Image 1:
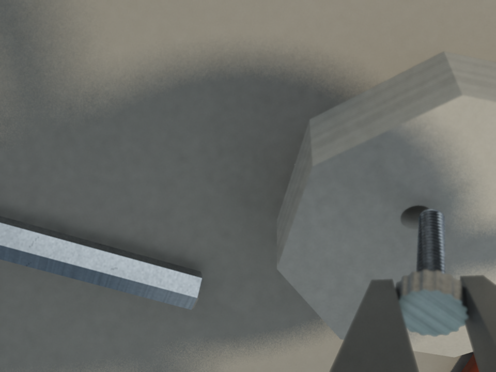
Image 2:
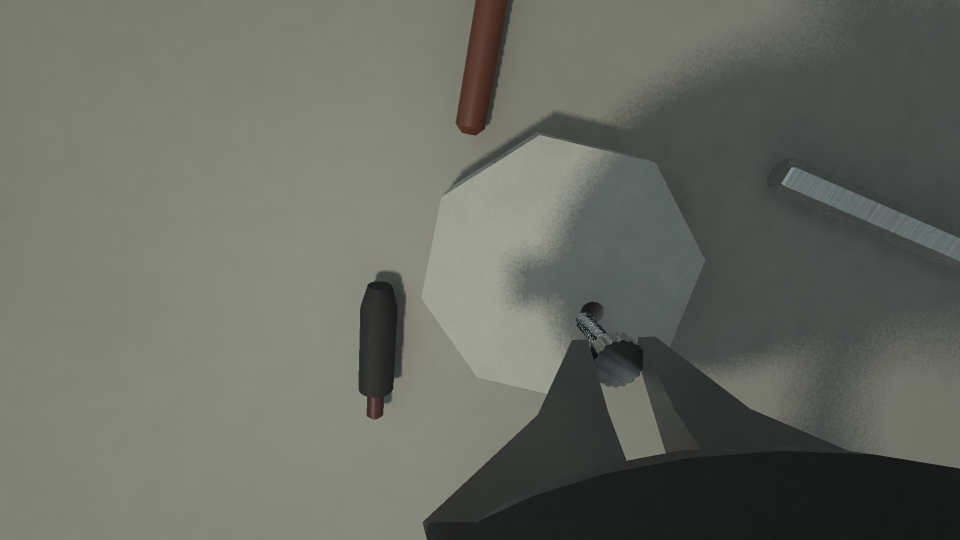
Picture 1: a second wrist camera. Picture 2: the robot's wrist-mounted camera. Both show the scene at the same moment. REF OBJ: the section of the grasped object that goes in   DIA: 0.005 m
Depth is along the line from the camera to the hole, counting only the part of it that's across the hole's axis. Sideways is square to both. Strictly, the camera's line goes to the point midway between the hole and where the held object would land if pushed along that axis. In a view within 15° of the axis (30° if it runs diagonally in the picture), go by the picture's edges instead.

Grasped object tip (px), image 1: (431, 217)
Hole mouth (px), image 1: (416, 217)
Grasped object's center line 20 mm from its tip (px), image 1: (430, 297)
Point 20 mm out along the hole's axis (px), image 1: (436, 296)
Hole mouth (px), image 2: (592, 312)
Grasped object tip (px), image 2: (584, 320)
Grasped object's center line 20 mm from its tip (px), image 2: (613, 356)
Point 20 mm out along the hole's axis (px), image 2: (605, 347)
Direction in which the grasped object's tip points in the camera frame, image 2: [-0.12, -0.31, 0.94]
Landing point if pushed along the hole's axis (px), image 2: (583, 317)
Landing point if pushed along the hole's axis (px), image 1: (430, 211)
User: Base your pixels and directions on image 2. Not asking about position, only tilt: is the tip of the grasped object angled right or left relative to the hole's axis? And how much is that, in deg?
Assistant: Left, 10.6°
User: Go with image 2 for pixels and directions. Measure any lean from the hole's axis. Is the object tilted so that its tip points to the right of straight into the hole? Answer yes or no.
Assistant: no
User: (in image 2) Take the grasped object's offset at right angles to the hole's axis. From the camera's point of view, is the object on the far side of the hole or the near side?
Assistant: The far side
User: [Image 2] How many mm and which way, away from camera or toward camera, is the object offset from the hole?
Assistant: 0.6 mm away from the camera.
